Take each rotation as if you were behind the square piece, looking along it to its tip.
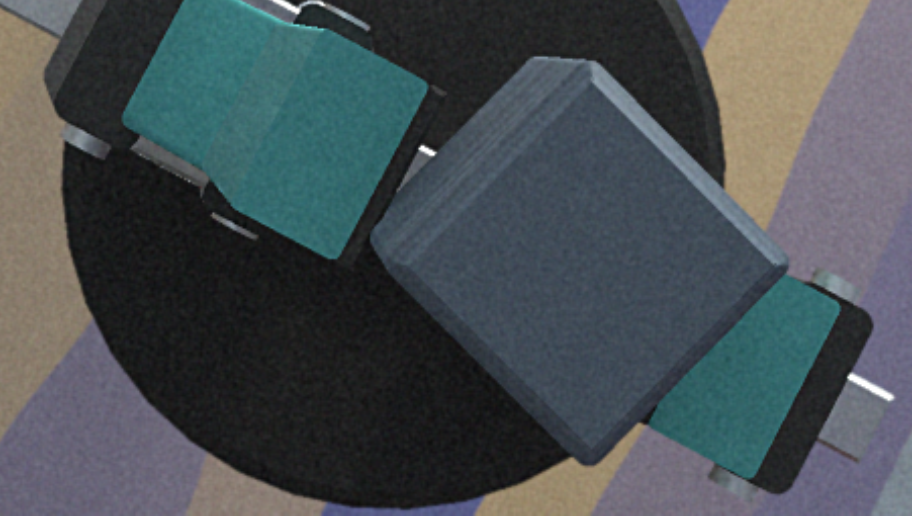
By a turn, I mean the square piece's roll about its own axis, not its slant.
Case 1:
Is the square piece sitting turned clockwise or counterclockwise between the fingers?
counterclockwise

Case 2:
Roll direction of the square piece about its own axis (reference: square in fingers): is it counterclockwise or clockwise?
counterclockwise
